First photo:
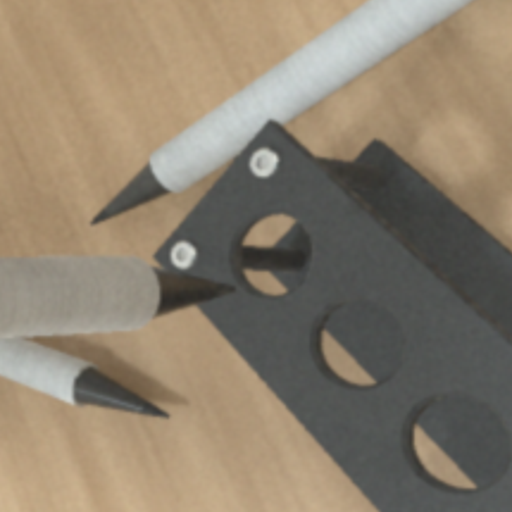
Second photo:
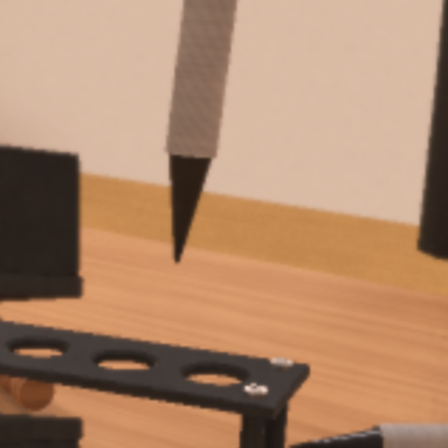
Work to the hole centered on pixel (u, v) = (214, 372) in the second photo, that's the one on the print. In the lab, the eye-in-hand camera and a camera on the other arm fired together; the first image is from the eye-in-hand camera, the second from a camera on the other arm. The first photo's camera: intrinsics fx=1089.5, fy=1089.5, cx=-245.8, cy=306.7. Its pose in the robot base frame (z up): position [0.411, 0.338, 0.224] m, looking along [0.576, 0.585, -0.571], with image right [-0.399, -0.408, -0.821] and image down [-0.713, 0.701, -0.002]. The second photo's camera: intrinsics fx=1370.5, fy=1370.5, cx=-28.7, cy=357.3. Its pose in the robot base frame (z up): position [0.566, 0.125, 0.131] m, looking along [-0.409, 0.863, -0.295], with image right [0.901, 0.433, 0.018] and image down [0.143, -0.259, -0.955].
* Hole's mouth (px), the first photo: (270, 254)
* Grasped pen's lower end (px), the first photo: (232, 289)
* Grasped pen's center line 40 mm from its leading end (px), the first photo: (45, 296)
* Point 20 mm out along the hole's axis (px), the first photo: (203, 250)
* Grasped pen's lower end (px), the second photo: (176, 262)
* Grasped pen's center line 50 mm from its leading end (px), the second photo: (207, 26)
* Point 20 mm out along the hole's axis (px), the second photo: (221, 284)
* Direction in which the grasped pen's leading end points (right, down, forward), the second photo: [-0.09, 0.97, 0.23]
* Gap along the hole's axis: 23.8 mm
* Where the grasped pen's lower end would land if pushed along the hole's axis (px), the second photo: (170, 367)
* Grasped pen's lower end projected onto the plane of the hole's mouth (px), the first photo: (312, 290)
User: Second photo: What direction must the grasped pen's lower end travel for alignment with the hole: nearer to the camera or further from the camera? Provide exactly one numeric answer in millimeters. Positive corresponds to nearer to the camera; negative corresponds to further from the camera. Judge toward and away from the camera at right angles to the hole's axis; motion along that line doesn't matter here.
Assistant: +1.9
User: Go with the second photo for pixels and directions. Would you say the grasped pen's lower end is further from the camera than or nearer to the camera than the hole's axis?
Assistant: Further
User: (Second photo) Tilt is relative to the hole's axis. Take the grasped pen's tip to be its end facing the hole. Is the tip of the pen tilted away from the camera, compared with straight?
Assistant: No
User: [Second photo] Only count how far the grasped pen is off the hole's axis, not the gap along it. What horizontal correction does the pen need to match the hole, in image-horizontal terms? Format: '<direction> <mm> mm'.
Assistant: right 9.7 mm
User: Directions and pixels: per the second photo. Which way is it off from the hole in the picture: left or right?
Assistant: Left
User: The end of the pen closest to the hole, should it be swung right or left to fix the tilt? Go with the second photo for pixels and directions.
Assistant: It should be swung right.
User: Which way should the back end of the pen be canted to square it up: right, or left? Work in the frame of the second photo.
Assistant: It should be canted left.
